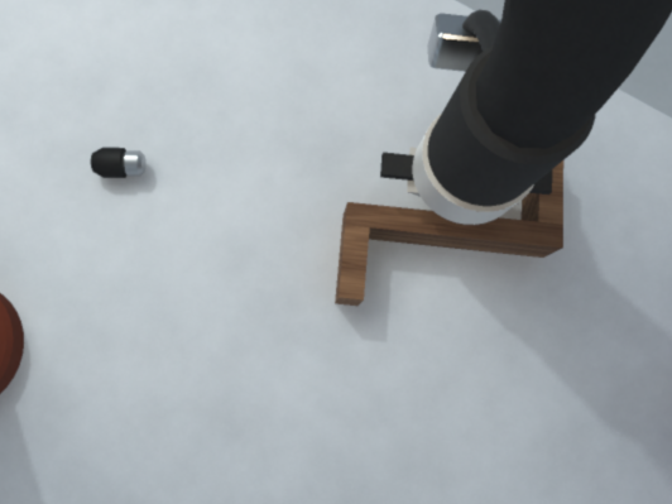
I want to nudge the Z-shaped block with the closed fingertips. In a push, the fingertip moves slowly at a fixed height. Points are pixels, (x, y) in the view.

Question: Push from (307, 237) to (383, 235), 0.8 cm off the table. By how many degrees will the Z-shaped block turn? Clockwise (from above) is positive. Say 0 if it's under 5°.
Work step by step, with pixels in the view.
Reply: In the view, it goes mostly right.
The center of mass is at (448, 230). Projected to the push's height, it's at (445, 233).
The push's line passes through the center of mass.
Pushing right, through the center of mass, slides it with almost no turn.
Answer: 0
